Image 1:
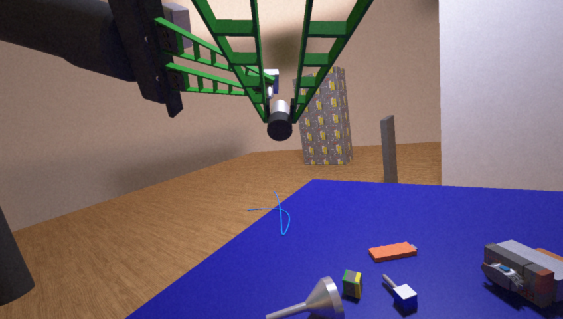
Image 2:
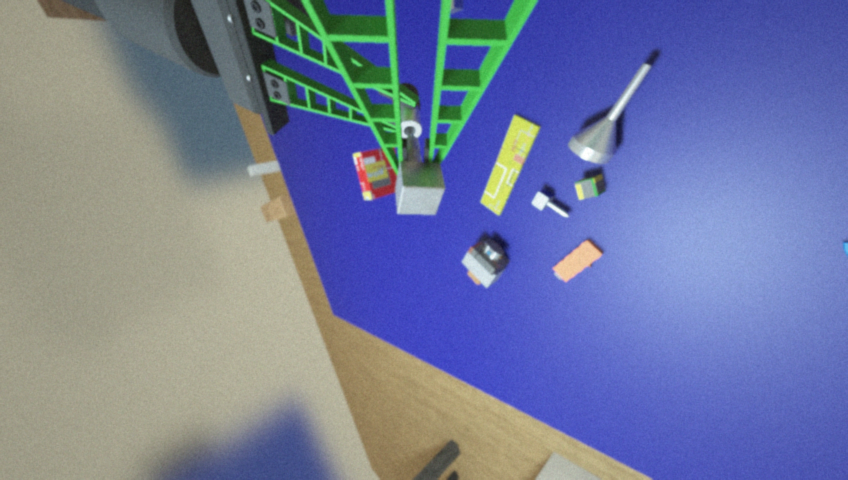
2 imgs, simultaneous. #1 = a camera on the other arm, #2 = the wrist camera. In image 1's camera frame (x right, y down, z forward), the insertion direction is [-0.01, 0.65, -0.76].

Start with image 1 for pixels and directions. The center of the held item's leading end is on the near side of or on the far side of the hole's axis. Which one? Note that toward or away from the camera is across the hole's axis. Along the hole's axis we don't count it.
near side
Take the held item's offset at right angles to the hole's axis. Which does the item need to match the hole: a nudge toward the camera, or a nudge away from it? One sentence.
It needs a nudge away from the camera.
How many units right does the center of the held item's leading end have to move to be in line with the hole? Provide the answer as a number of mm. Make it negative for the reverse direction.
+9
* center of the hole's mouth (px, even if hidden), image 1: (280,108)
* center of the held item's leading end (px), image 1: (269,97)
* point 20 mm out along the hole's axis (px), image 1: (280,97)
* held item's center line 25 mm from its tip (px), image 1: (269,86)
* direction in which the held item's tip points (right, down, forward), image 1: [0.05, 0.65, -0.76]
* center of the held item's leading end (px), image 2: (410,136)
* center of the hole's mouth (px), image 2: (409,131)
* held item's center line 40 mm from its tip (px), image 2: (419,194)
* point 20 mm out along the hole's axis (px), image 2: (413,156)
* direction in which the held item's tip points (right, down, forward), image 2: [-0.12, -0.84, 0.54]
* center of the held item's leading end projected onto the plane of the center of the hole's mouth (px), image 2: (408,117)
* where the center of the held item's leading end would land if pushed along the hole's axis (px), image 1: (268,105)
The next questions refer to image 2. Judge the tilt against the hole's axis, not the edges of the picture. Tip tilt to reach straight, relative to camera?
3° toward the camera.
